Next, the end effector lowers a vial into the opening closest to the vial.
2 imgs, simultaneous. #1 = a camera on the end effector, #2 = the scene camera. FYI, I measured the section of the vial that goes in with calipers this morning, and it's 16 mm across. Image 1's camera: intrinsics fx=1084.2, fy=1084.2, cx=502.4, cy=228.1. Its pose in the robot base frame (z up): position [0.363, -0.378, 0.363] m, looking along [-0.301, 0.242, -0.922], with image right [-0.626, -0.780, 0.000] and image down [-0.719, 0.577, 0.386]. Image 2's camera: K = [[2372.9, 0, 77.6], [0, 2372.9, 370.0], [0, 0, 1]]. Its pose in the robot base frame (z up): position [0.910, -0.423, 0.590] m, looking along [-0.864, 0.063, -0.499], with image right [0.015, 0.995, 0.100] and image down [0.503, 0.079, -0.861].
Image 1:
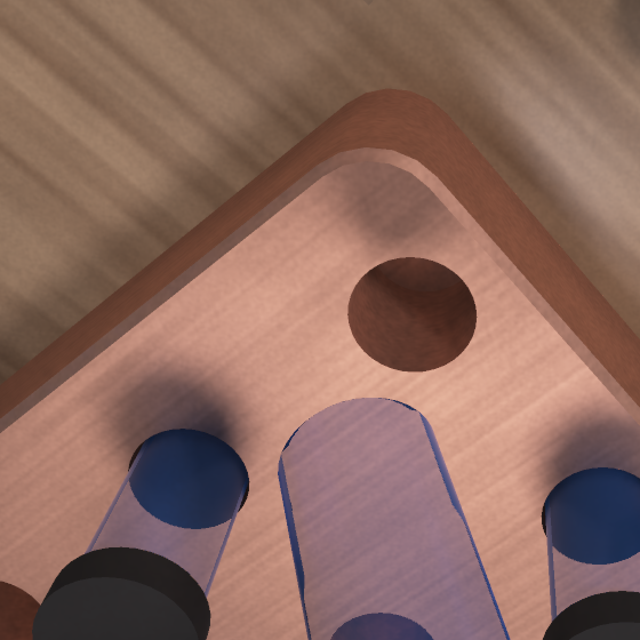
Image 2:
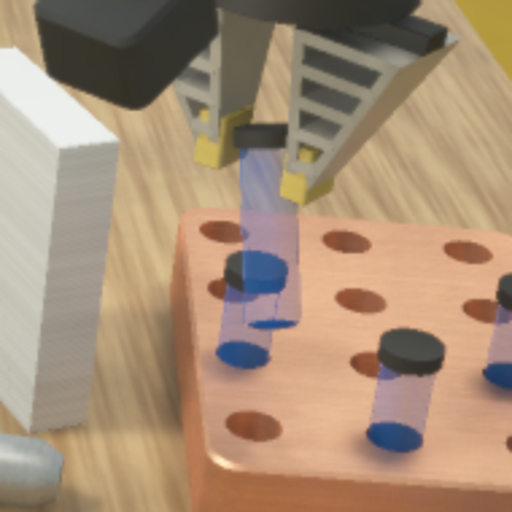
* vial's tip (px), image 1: (356, 453)
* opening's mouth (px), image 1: (412, 316)
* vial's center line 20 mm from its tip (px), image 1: (399, 610)
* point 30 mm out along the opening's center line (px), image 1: (390, 444)
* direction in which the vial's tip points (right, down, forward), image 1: [-0.29, -0.50, 0.81]
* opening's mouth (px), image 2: (253, 426)
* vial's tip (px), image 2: (272, 324)
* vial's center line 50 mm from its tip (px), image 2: (267, 149)
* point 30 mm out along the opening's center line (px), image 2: (268, 337)
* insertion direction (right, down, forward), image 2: [-0.10, 0.86, 0.50]
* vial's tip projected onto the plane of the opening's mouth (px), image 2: (255, 433)
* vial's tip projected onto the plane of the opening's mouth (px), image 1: (391, 294)
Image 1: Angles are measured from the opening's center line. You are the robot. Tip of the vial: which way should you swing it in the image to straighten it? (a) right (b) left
a
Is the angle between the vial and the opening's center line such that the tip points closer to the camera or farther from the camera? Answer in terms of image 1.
closer
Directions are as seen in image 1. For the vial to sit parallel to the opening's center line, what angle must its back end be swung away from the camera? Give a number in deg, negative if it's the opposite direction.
-5
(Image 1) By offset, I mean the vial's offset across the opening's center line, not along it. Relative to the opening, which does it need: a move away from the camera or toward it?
away
